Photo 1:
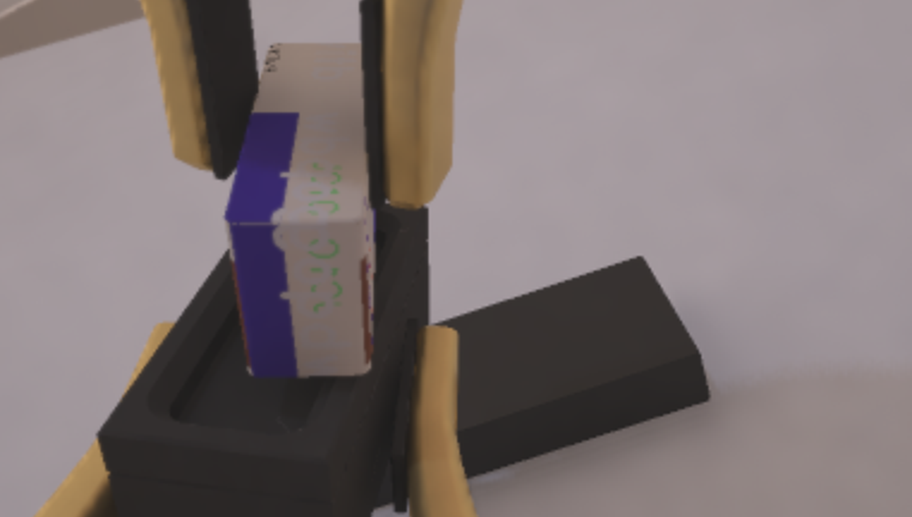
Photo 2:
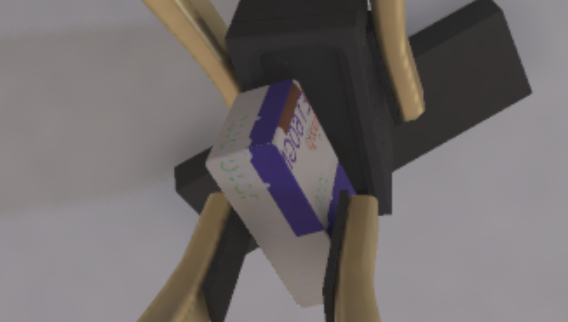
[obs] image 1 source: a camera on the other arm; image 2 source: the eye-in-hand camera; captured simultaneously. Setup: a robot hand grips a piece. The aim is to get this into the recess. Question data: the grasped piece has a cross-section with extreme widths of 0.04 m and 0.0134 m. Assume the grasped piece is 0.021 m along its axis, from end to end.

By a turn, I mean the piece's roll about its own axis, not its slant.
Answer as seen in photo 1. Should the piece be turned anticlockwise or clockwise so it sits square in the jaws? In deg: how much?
Clockwise, 20°

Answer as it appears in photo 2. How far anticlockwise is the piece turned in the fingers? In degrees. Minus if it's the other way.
20

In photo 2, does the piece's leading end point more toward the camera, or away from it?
Away

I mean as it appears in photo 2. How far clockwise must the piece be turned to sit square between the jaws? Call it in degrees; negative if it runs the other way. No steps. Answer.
20

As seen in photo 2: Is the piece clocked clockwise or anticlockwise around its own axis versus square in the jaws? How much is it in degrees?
Anticlockwise, 20°
